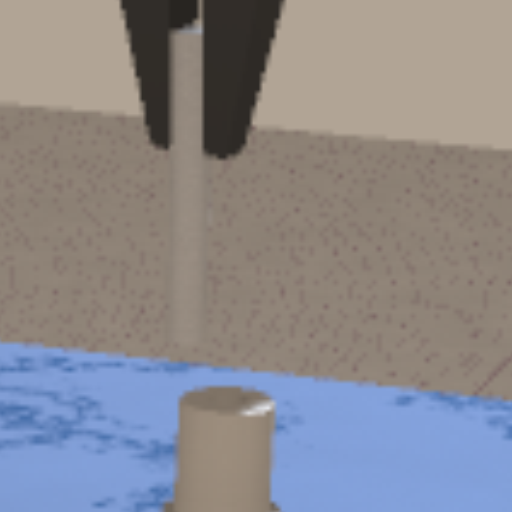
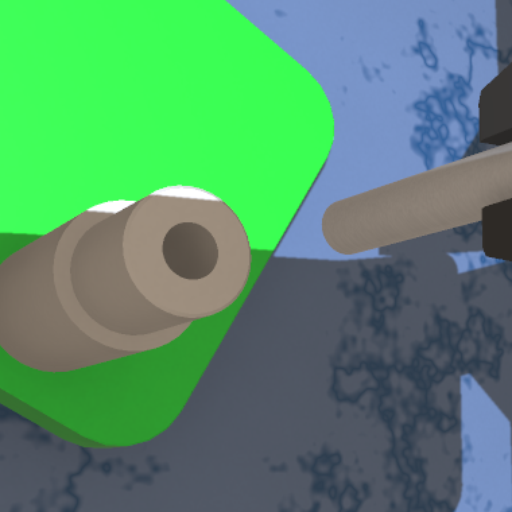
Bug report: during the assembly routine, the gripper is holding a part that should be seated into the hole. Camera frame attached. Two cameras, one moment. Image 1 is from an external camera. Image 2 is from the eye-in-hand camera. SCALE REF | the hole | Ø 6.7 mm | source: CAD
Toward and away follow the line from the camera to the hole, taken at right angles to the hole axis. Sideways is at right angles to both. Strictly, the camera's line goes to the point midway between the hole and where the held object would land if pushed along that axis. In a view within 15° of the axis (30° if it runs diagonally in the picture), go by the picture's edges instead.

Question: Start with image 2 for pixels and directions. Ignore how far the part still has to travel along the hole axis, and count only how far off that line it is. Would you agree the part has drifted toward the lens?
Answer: No

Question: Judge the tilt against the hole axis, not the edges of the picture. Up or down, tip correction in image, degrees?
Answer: Down 2°

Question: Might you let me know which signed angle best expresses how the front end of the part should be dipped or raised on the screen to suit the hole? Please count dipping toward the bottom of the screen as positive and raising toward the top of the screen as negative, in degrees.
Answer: +2°

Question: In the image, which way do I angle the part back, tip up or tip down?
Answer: Tip down
